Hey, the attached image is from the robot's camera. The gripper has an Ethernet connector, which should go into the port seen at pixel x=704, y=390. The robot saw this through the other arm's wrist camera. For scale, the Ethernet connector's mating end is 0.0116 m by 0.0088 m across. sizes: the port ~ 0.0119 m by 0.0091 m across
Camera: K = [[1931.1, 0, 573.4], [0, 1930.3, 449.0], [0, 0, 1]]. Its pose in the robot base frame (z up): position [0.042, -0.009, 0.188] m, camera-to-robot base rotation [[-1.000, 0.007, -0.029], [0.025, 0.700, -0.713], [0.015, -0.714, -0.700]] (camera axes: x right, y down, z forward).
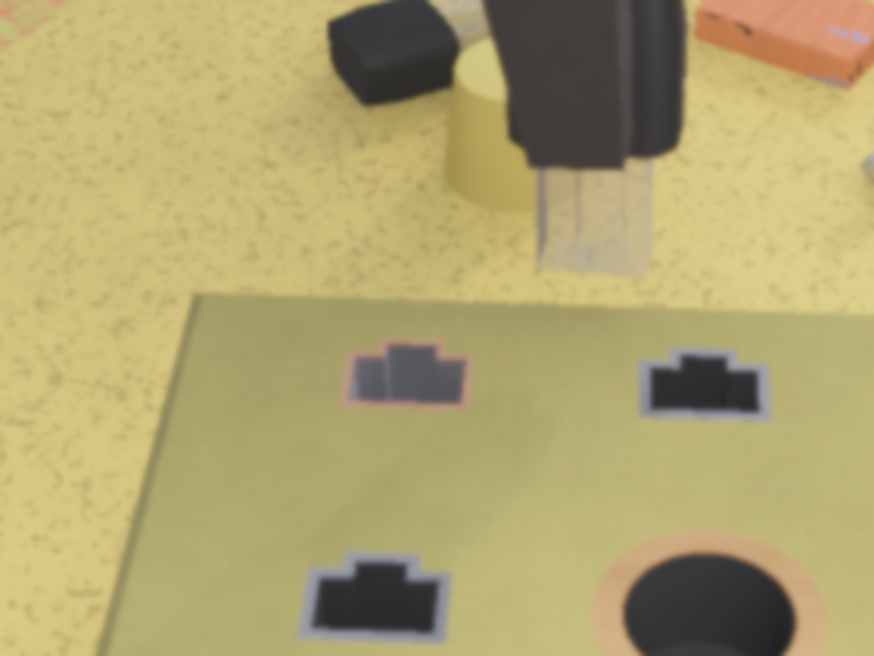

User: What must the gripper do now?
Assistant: Tilt the Ethernet connector's rear end 10 degrees toward the camera, pivoting on its lower end. Twist it 7 degrees counterclockwise, as seen from its rear end. Shift the Ethernet connector 12.6 mm right and 9.0 mm toward the camera. Then slide it straight in.

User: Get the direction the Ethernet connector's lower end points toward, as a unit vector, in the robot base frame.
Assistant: [-0.01, 0.18, -0.98]

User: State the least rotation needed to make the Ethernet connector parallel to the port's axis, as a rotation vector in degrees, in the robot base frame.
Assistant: [-10, 0, 0]

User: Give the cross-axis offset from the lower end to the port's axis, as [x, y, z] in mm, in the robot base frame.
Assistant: [-11.8, 10.1, 0.0]

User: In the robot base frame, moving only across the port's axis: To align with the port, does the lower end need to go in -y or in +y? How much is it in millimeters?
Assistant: 10.1 mm +y

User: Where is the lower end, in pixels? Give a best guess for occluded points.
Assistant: [594, 260]

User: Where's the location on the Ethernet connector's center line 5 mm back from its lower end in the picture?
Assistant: [595, 219]

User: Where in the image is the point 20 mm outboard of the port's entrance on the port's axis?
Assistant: [716, 244]

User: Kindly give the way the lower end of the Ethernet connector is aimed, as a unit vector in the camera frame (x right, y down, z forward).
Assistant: [0.00, 0.83, 0.56]

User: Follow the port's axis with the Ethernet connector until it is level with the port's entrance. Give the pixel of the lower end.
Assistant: [592, 329]

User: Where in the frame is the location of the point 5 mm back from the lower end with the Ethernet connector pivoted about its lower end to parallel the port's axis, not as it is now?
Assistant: [596, 224]

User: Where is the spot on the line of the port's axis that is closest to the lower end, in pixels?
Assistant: [710, 321]
